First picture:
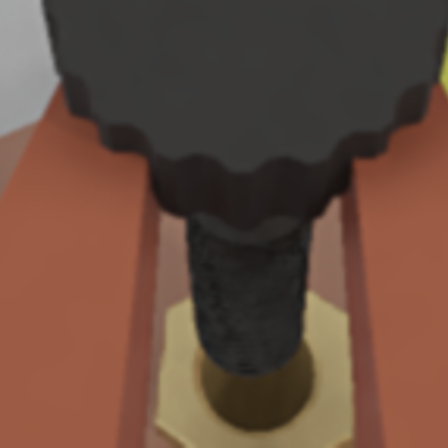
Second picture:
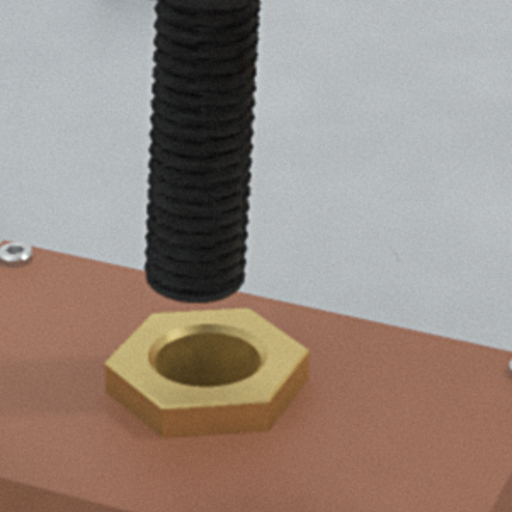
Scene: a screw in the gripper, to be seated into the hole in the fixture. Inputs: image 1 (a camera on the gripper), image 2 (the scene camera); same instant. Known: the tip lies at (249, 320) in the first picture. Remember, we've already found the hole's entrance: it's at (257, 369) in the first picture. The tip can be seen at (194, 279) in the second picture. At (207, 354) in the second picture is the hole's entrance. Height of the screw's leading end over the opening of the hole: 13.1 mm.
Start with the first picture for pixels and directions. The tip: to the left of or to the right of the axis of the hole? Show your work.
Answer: Tip at (249, 320), hole at (257, 369)
Gap along the axis ≈ 13.1 mm
Pushed straight in, it lands at (251, 354)
Its miss has a component of 4.8 px to the left
Scale that way ≈ 6.91 px/mm
Offset = 4.8 / 6.91 = 0.7 mm
Answer: Left
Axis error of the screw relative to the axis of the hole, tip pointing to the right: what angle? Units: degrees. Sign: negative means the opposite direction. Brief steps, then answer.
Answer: Tip at (249, 320)
50 mm back along its center line: (249, 175)
If it were straight, that would be at (237, 157)
The difference has a component of 10.0 px to the right
At about 8.67 px/mm, that's 10.0 / 8.67 = 1.2 mm
Its upper end leans asin(1.2 / 50) = 1° that way, so its tip points to the left
Answer: -1
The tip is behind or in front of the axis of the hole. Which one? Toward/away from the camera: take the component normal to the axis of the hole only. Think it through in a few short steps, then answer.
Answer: The first picture: tip at (249, 320), hole at (257, 369)
The second picture: tip at (194, 279), hole at (207, 354)
Let g be the gap along the axis, d the offset away from the first picture's camera, and s the offset to the right in the first picture
s ≈ -0.7 mm
In the first picture it looks 6.3 mm out along the axis: 0.33 g + 0.94 d = 6.3
In the second picture it looks 11.7 mm out along the axis: 0.85 g + 0.39 d + 0.36 s = 11.7
Solving: g = 13.1 mm, d = 2.1 mm
Answer: Behind
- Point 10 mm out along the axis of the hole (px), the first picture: (255, 344)
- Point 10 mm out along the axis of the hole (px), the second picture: (207, 299)
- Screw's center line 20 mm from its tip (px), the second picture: (200, 165)
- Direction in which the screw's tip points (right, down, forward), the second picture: [-0.08, 0.90, 0.42]
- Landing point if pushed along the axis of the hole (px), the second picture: (195, 351)
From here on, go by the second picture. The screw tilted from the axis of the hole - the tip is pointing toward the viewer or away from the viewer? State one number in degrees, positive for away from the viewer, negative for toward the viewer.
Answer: 1
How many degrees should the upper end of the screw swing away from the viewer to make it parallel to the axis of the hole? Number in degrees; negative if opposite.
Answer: 1
